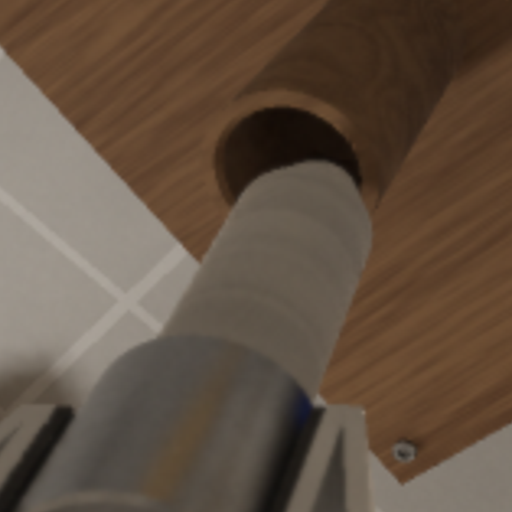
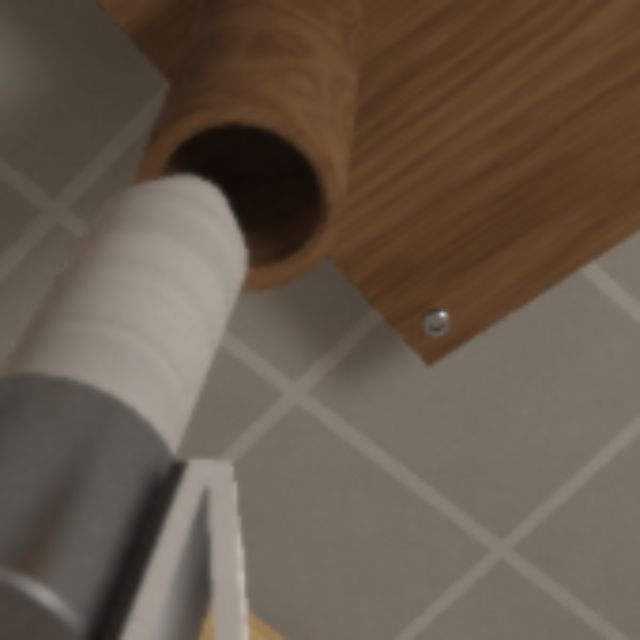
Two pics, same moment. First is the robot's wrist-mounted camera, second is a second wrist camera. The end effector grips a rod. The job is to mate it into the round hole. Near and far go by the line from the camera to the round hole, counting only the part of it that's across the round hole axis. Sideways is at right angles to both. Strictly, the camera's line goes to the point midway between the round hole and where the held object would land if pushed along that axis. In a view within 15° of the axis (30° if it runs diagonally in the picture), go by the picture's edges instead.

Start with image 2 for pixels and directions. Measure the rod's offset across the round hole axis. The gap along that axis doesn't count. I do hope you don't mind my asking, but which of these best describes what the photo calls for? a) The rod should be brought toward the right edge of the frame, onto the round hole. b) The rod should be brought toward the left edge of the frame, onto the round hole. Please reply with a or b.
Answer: a
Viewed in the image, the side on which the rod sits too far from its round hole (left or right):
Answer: Left
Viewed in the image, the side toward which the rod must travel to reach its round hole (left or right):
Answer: Right
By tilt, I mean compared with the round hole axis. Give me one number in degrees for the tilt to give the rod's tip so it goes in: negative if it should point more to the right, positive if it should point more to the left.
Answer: +5°
